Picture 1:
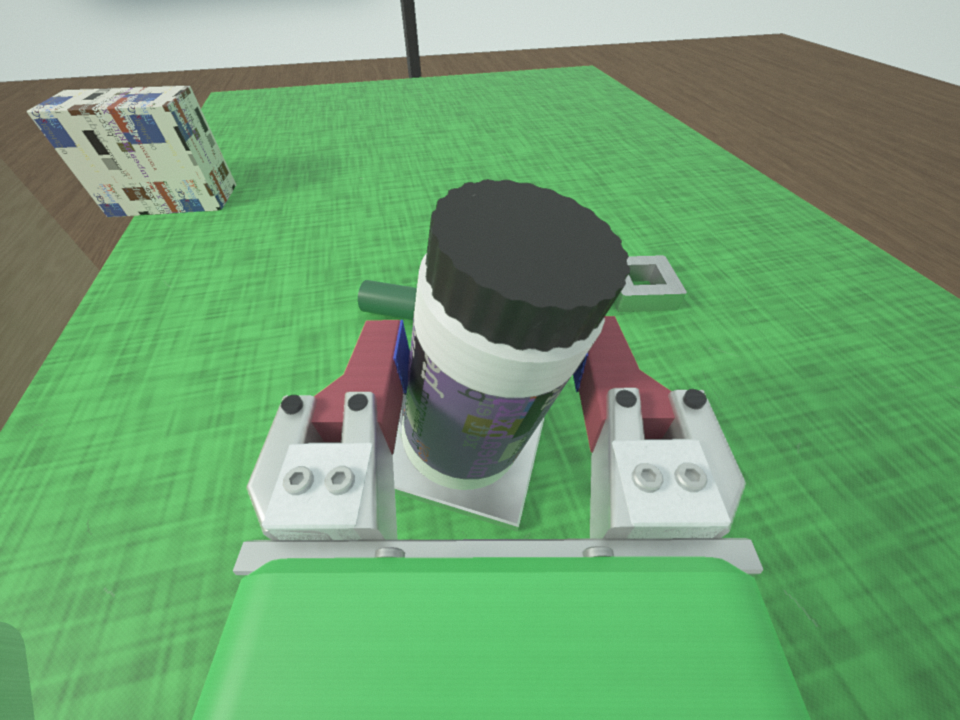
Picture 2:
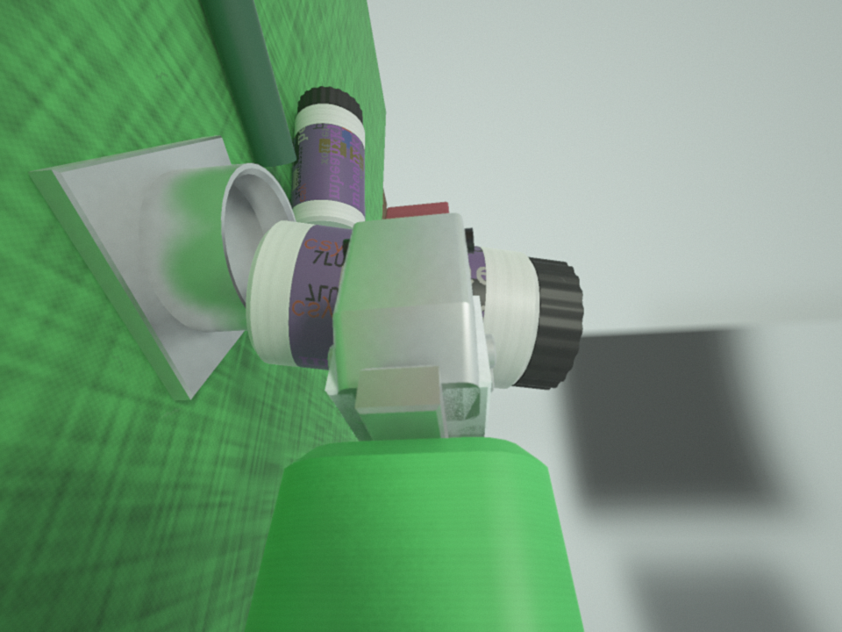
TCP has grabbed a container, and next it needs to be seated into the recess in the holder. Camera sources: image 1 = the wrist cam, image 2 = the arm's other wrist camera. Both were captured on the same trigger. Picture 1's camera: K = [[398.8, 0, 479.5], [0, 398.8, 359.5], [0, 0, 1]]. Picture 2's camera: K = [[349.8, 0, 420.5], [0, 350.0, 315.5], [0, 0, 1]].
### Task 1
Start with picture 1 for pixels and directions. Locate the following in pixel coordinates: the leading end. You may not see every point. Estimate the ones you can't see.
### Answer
(461, 433)
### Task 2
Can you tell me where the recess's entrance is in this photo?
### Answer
(459, 400)
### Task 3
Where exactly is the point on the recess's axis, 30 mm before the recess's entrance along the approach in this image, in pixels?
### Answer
(456, 352)
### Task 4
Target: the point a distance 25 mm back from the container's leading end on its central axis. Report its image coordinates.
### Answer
(473, 398)
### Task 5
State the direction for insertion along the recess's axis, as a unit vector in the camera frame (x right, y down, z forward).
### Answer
[0.00, 0.65, 0.76]
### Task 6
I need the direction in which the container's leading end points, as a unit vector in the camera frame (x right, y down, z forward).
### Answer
[-0.20, 0.60, 0.77]
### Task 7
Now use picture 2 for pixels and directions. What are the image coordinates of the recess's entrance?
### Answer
(271, 249)
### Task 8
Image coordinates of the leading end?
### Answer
(275, 292)
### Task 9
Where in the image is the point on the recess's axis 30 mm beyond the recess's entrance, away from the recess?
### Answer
(356, 243)
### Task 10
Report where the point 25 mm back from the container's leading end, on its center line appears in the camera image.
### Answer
(355, 301)
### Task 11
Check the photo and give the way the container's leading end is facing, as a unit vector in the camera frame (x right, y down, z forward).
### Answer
[-0.99, -0.12, -0.06]
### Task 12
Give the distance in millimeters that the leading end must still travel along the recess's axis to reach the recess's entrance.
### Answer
6.1 mm
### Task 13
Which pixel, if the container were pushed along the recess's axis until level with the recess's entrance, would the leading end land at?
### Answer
(256, 293)
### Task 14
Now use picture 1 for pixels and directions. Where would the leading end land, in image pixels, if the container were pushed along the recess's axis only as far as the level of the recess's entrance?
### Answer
(461, 441)
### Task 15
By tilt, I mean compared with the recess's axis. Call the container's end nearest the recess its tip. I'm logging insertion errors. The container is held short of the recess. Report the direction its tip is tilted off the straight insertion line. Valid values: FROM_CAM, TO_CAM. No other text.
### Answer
FROM_CAM
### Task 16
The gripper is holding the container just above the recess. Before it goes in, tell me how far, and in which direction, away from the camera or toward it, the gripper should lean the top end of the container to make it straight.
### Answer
4 degrees, away from the camera
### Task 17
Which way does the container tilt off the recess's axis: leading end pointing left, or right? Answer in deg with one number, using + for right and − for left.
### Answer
-11
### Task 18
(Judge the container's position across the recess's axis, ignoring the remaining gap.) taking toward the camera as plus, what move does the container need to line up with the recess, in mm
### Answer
-19.6 mm
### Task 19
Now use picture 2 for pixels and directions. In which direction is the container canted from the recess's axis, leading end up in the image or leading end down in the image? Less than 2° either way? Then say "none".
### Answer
up
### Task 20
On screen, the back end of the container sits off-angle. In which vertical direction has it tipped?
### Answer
Down
